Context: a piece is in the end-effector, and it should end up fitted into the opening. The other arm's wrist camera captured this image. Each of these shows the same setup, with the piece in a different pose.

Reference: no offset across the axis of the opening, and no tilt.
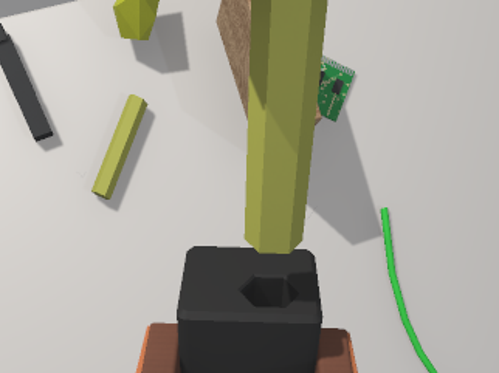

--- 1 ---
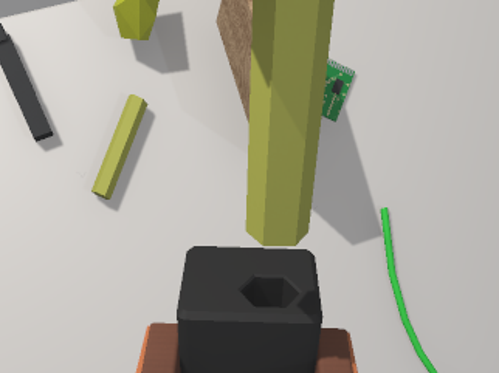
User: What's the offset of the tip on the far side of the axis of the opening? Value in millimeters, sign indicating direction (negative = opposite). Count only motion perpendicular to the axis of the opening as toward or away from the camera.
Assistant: -7.5
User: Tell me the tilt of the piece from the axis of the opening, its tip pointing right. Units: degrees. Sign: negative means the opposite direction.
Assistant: 0
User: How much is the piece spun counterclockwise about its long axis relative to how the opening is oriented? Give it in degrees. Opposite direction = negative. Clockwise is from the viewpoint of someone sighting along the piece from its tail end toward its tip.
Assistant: 2

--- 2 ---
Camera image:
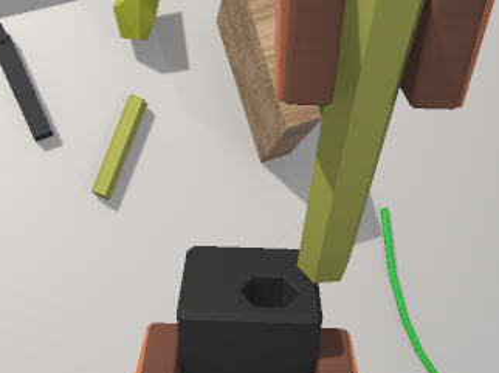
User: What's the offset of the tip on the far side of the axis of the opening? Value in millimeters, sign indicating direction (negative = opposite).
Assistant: 8.8
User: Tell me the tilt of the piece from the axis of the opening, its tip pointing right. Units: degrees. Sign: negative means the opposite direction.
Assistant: -2
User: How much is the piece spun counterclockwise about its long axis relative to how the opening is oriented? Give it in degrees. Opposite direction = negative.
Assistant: 8

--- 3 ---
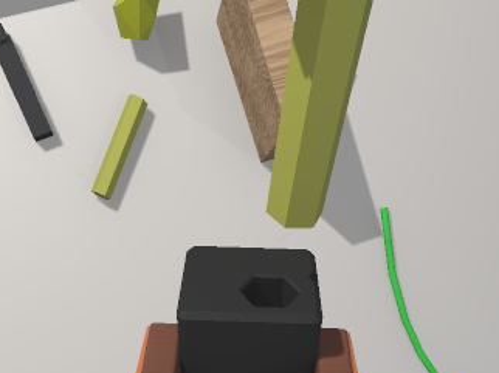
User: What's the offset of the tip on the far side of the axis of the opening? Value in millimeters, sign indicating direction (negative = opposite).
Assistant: 4.9
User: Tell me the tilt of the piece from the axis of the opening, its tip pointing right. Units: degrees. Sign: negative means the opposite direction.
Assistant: -5
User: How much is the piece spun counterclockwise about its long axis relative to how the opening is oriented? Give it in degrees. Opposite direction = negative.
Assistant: 9

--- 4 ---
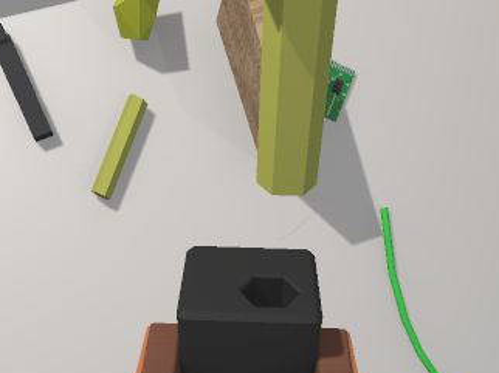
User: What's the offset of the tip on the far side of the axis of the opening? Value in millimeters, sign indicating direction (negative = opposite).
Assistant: 4.3
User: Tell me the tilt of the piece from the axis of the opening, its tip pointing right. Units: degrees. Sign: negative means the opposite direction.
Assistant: 0
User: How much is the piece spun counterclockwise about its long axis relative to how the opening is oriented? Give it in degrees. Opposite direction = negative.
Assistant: 0

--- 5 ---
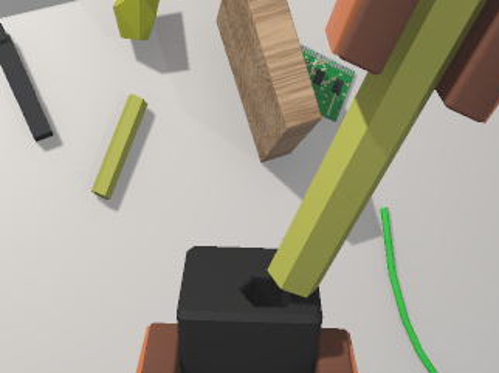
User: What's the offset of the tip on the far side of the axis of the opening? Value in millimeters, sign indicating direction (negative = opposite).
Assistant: 0.5
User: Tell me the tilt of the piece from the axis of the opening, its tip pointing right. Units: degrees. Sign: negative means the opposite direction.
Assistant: -20
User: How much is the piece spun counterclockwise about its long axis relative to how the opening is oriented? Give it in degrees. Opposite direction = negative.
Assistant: 0
